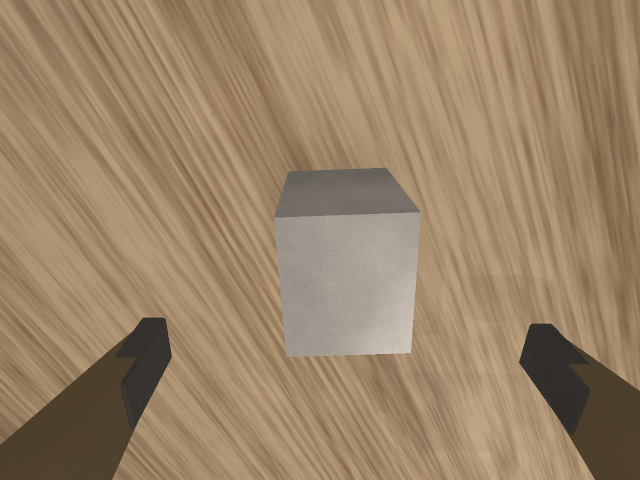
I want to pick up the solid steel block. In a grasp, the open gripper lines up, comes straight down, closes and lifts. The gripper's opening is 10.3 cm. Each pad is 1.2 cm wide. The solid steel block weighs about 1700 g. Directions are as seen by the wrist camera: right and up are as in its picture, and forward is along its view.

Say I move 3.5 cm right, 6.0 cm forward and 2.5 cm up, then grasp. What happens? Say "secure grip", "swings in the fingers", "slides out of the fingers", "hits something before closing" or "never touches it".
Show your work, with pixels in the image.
Open fingertips: [301, 247] and [529, 251]
Their height above the table: 4.0 cm
Way in: a finger hits the solid steel block at [281, 266].
Answer: hits something before closing

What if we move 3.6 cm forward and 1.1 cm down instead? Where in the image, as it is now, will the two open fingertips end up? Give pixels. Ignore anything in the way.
[206, 341] and [473, 345]

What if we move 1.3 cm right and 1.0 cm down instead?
[212, 373] and [566, 378]
